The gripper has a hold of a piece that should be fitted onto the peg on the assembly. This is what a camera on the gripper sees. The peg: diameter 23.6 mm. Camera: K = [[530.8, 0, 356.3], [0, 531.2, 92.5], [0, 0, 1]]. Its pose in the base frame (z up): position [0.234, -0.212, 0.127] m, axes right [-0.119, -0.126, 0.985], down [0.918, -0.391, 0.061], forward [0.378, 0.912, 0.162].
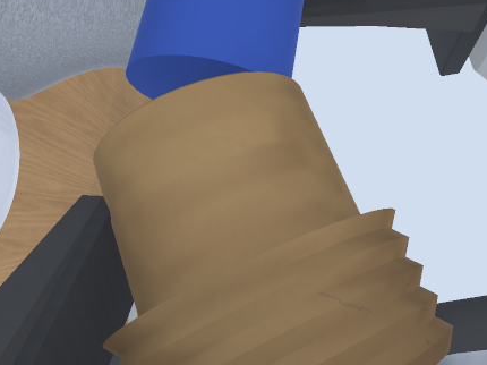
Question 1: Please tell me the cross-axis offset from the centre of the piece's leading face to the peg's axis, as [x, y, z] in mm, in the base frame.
[2.9, 3.1, -1.2]
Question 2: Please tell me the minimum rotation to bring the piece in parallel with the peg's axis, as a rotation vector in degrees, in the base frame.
[22, 21, 5]
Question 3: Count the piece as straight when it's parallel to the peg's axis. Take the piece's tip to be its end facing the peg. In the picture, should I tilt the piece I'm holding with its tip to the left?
No
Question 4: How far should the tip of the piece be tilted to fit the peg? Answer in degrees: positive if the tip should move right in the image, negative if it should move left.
+29°
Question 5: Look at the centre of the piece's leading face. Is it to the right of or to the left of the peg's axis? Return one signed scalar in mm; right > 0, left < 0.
0.6
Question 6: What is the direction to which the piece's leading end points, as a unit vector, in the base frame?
[-0.58, 0.70, -0.42]
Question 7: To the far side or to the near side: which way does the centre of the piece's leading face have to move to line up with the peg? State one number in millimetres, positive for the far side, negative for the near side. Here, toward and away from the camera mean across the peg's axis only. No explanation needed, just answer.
4.4
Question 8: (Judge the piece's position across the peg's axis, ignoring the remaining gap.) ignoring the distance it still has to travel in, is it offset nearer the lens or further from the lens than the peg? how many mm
nearer the lens, 4.4 mm
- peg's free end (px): (209, 91)
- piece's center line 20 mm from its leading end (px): (258, 268)
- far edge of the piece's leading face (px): (203, 167)
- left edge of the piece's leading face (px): (92, 160)
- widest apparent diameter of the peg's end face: 165 px
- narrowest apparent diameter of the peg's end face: 57 px
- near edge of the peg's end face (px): (215, 59)
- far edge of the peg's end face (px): (204, 116)
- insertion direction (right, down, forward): [0.09, -0.91, 0.39]
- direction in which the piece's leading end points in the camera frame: [-0.43, -0.83, 0.35]
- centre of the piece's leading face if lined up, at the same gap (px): (199, 137)
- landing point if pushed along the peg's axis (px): (215, 81)
